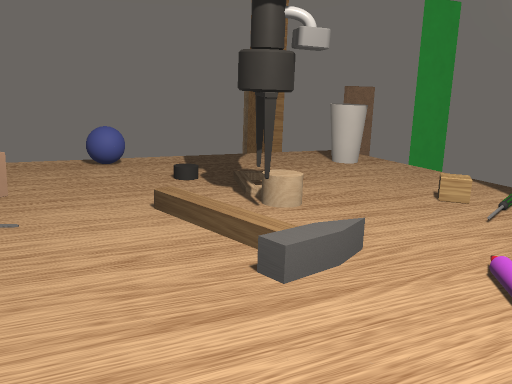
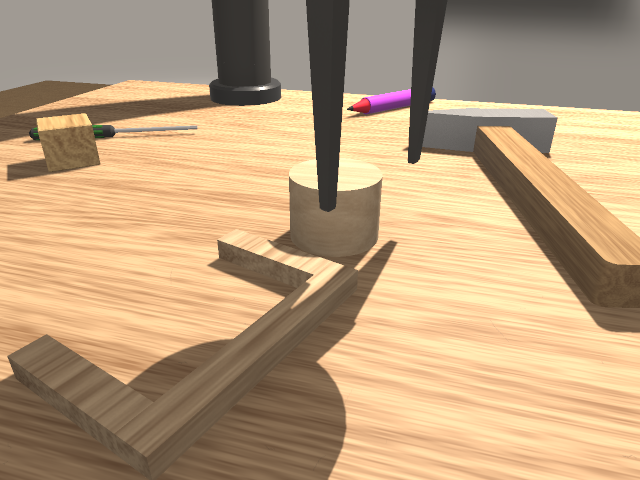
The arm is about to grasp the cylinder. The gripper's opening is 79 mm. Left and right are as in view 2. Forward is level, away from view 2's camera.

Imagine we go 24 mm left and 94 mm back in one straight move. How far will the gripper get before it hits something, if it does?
All the way
